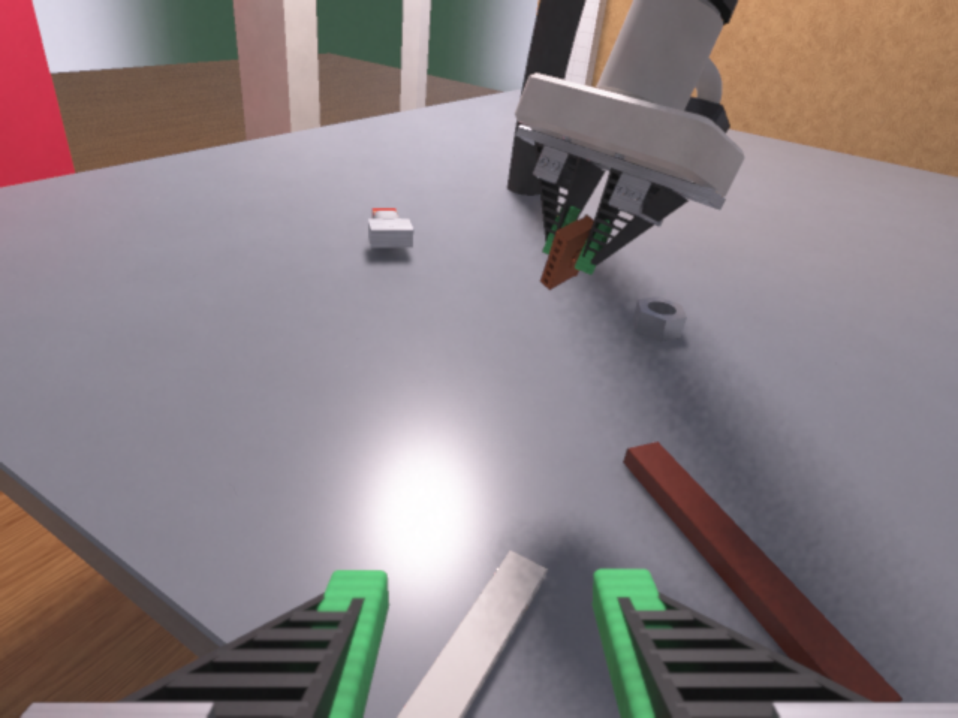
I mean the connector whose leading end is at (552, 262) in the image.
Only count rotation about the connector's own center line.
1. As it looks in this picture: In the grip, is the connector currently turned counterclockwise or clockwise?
clockwise
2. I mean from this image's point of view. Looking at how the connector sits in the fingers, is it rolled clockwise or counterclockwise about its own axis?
clockwise
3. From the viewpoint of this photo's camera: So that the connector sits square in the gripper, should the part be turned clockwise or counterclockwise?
counterclockwise
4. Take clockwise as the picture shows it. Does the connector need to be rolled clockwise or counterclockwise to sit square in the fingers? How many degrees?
counterclockwise, 19°
